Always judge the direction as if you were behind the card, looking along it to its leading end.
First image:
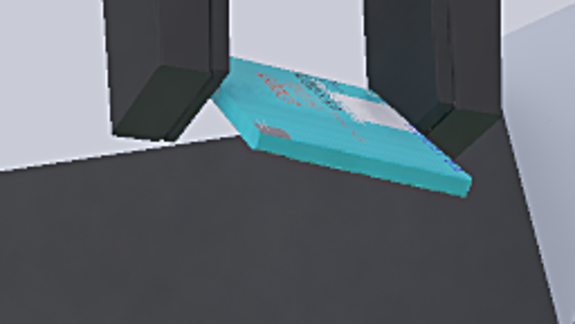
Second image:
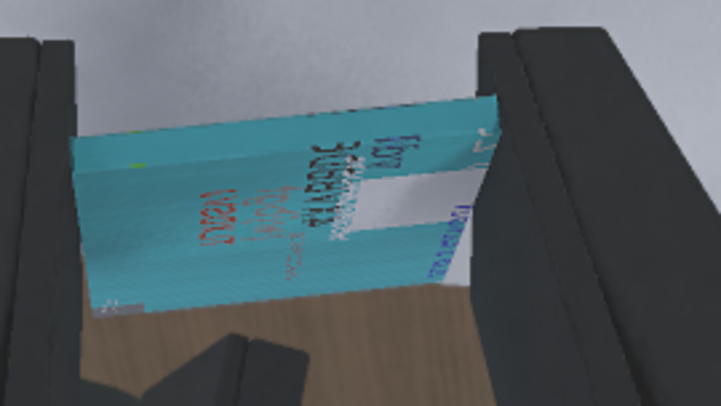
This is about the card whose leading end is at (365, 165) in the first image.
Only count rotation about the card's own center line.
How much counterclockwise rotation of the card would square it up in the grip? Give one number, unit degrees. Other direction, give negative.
-5
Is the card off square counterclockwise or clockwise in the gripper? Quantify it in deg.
5° counterclockwise
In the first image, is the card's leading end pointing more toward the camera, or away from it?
toward
